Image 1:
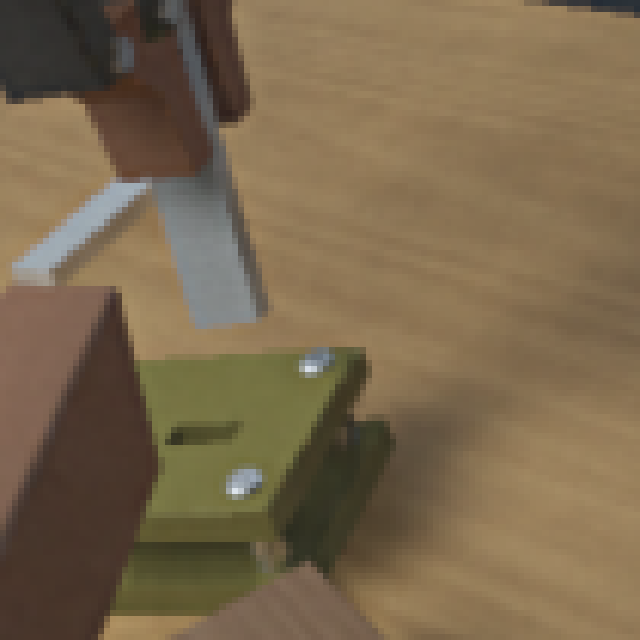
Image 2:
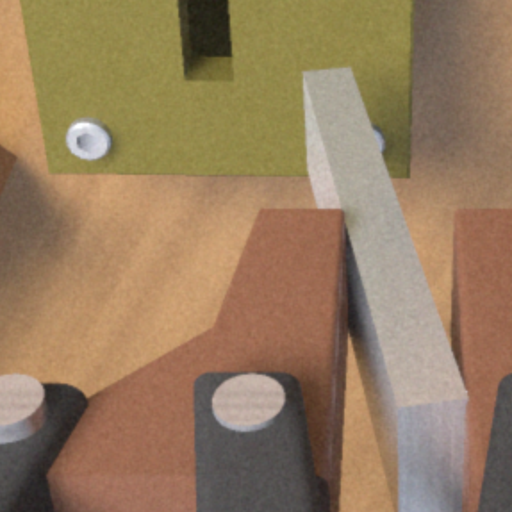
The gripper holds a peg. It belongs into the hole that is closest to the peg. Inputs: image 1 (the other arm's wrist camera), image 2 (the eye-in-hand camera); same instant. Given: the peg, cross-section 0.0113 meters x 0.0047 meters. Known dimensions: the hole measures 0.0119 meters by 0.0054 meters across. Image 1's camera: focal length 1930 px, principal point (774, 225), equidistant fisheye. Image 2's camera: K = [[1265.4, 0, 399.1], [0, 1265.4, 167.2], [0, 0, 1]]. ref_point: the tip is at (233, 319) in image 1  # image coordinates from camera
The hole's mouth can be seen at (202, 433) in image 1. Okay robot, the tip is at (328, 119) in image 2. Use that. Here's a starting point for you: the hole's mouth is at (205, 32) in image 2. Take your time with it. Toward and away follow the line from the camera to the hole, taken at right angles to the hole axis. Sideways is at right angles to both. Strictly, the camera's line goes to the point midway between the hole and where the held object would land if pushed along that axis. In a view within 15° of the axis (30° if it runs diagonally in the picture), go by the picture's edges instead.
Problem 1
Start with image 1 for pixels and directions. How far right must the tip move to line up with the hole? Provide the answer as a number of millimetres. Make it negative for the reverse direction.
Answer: -10.6
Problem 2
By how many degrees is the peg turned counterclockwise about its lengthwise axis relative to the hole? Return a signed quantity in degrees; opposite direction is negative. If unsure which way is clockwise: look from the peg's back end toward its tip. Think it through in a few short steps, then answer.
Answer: Across its tip, its midline runs from (201, 323) to (265, 314)
Matched to the hole, that would run from (202, 323) to (264, 315)
So it's rolled about 1° counterclockwise
Answer: 1
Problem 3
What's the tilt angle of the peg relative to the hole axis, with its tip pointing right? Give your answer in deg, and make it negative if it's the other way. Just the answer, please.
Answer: -3
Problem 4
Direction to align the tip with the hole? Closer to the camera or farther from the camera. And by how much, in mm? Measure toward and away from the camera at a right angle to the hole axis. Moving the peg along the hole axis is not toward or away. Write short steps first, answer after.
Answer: Image 1: tip at (233, 319), hole at (202, 433)
Image 2: tip at (328, 119), hole at (205, 32)
Let g be the gap along the axis, d the offset away from image 1's camera, and s the offset to the right in image 1
s ≈ 10.6 mm
In image 1 it looks 14.3 mm out along the axis: 0.87 g + 0.49 d - 0.01 s = 14.3
In image 2 it looks 5.1 mm out along the axis: 0.49 g - 0.68 d + 0.55 s = 5.1
Solving: g = 11.3 mm, d = 9.3 mm
Answer: closer, 9.3 mm
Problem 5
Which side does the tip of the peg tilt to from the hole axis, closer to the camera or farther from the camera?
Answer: closer
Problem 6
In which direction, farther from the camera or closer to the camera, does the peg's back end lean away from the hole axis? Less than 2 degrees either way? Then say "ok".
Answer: farther
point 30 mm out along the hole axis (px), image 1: (136, 262)
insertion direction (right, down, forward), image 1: [0.18, 0.86, 0.48]
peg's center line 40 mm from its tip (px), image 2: (405, 374)
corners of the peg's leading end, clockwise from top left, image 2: (302, 71), (350, 67), (353, 164), (307, 169)
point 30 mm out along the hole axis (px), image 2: (161, 196)
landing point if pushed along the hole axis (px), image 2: (333, 63)
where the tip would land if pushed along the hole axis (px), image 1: (255, 381)
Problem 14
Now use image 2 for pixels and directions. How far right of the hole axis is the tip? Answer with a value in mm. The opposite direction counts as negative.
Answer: 14.0
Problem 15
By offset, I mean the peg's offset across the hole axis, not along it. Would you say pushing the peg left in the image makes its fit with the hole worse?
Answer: No
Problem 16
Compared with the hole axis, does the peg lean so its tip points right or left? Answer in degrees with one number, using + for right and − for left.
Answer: -10
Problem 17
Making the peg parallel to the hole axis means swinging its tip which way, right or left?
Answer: right
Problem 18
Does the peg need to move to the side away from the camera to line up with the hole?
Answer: No
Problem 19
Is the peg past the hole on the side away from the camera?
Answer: Yes
